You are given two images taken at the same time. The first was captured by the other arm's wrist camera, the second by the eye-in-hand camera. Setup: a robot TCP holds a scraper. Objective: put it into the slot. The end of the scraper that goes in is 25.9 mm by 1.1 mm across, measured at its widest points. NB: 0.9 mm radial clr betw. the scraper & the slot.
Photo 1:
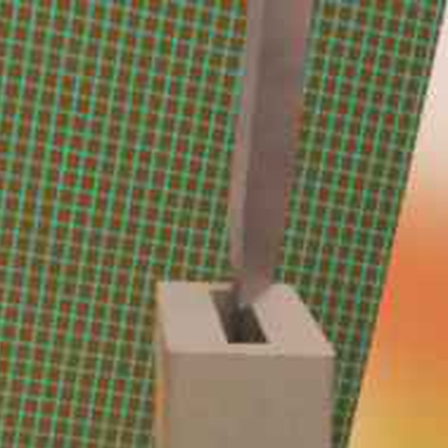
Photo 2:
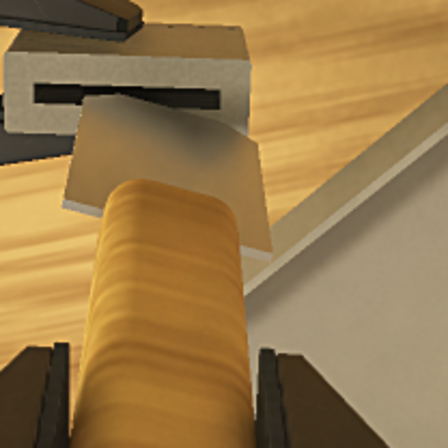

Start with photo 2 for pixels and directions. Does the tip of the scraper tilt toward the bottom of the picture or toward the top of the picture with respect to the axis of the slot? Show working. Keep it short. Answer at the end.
Tip at (171, 109)
50 mm back along its center line: (168, 212)
If it were straight, that would be at (168, 179)
The difference has a component of 33.2 px toward the bottom of the picture
At about 8.15 px/mm, that's 33.2 / 8.15 = 4.1 mm
Its tail end leans asin(4.1 / 50) = 5° that way, so its tip points toward the top of the picture
Answer: Up
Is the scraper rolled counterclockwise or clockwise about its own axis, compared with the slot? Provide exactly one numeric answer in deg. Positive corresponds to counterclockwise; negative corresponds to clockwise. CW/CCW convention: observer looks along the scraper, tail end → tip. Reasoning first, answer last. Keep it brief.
Across its tip, its midline runs from (119, 95) to (221, 123)
Matched to the slot, that would run from (118, 108) to (223, 111)
So it's rolled about 13° clockwise
Answer: -13
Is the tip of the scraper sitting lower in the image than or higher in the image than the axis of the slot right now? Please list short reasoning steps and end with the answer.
Tip at (171, 109), slot at (127, 96)
Gap along the axis ≈ 0.3 mm
Pushed straight in, it lands at (171, 109)
Its miss has a component of 13.1 px toward the bottom of the picture
Scale that way ≈ 6.9 px/mm
Offset = 13.1 / 6.9 = 1.9 mm
Answer: Lower
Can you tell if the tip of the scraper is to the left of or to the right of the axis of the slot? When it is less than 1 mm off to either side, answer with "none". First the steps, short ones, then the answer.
Tip at (171, 109), slot at (127, 96)
Gap along the axis ≈ 0.3 mm
Pushed straight in, it lands at (171, 109)
Its miss has a component of 43.8 px right
Scale that way ≈ 6.76 px/mm
Offset = 43.8 / 6.76 = 6.5 mm
Answer: Right
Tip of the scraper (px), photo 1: (252, 298)
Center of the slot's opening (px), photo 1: (236, 314)
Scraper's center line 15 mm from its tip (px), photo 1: (272, 105)
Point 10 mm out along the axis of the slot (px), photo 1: (239, 181)
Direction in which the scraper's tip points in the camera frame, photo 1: [-0.12, 0.94, 0.33]
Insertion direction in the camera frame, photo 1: [-0.04, 0.94, 0.34]
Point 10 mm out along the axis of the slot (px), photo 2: (124, 107)
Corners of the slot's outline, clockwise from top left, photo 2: (33, 82), (221, 89), (220, 109), (33, 103)
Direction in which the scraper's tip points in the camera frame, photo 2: [-0.01, -0.48, 0.88]
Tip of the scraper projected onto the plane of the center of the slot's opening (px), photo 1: (252, 302)
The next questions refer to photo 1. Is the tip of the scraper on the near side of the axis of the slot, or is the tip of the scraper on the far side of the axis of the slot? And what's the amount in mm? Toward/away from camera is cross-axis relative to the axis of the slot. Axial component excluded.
Far side, 6.6 mm
